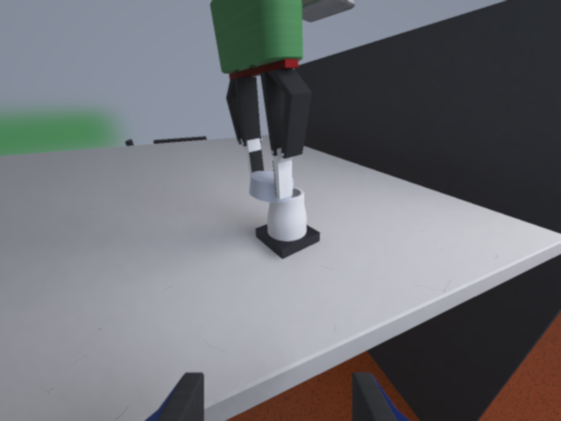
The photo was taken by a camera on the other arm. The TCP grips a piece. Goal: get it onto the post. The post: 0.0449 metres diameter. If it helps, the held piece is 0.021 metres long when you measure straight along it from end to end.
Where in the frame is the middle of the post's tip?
(286, 192)

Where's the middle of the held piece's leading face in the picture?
(270, 194)

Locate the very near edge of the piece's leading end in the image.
(269, 202)

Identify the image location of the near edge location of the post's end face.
(287, 199)

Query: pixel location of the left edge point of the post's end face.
(269, 192)

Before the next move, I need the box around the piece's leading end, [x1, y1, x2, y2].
[249, 186, 291, 202]

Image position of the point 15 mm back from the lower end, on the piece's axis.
(271, 182)

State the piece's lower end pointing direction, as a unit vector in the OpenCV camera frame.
[-0.14, 0.90, 0.42]

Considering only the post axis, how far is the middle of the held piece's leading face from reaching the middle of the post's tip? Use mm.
5.7 mm

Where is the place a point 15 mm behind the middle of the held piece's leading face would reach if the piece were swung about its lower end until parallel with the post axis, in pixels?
(269, 182)

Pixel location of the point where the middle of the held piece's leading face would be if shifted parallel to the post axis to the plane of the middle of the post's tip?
(270, 198)

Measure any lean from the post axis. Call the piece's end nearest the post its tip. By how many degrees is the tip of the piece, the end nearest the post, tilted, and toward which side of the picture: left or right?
9° to the left

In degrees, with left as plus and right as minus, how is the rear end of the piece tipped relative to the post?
-9°

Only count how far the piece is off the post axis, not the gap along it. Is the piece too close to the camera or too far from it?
Too close
